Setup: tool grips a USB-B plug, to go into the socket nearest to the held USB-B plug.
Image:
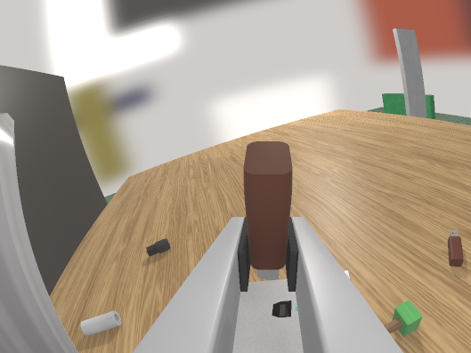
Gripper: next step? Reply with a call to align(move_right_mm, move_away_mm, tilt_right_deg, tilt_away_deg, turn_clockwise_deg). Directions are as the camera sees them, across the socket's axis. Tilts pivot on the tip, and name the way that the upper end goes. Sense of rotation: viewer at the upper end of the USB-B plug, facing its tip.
align(0.1, -0.3, -9, 18, 4)
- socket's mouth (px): [281, 309]
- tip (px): [267, 270]
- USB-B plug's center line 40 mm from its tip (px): [267, 181]
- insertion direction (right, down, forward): [0.24, 0.90, 0.37]
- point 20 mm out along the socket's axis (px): [271, 278]
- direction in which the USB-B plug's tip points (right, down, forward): [0.00, 0.79, 0.61]
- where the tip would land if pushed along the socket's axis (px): [281, 308]
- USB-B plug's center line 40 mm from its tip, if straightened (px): [234, 166]
